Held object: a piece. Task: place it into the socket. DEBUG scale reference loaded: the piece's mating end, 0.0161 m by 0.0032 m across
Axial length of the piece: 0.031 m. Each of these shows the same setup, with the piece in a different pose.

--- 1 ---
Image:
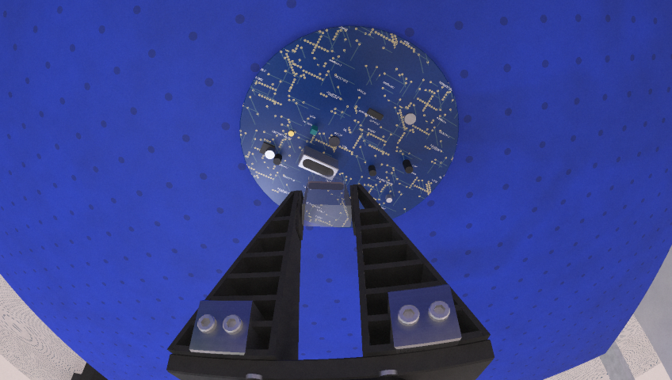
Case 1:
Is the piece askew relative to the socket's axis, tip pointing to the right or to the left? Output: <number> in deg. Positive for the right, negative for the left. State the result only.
-1.2

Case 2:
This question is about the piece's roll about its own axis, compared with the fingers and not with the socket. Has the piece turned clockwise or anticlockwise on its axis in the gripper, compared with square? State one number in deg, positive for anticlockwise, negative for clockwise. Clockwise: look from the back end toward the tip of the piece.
-11.1

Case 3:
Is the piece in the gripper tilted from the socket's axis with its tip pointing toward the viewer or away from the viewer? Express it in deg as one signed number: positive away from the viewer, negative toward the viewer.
1.9

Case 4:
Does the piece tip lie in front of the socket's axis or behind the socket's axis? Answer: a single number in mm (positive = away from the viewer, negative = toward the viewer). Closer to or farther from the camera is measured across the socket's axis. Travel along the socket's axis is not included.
-9.1

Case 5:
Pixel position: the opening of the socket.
(318, 168)

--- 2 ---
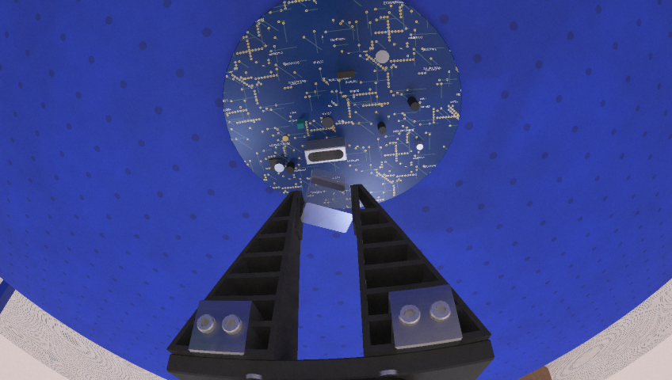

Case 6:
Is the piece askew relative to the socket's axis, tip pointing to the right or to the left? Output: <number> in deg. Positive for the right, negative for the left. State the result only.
-0.2

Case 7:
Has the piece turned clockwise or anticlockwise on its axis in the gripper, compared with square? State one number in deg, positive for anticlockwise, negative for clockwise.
-26.4

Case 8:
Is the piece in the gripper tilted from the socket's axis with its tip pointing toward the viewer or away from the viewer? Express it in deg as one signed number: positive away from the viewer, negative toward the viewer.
-1.2

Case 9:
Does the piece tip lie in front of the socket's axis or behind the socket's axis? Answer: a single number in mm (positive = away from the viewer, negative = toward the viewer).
-0.4

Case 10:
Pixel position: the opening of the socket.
(325, 155)
